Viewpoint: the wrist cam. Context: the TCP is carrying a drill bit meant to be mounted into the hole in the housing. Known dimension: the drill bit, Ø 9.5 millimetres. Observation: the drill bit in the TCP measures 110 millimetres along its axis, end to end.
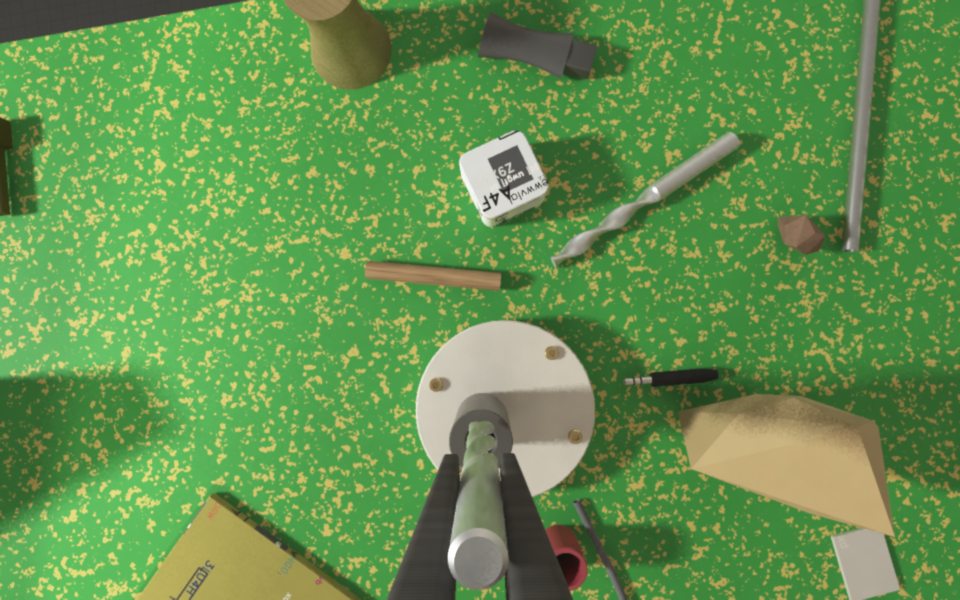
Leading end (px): (481, 428)
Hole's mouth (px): (480, 441)
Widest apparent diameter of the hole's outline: 31 px
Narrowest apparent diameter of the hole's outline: 30 px
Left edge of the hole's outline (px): (465, 441)
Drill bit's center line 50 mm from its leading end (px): (480, 462)
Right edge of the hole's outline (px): (495, 441)
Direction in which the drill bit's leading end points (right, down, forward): [0.01, 0.06, 1.00]
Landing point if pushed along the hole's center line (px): (481, 425)
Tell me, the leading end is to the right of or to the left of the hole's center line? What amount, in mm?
0 mm
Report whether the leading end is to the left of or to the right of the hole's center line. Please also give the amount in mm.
0 mm
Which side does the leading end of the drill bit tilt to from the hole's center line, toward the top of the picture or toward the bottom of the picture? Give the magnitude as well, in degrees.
Down, 1°
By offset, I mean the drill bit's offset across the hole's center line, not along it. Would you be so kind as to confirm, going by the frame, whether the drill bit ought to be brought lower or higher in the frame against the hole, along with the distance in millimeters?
Lower, 6 mm
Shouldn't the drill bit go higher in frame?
No
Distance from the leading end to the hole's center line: 6 mm
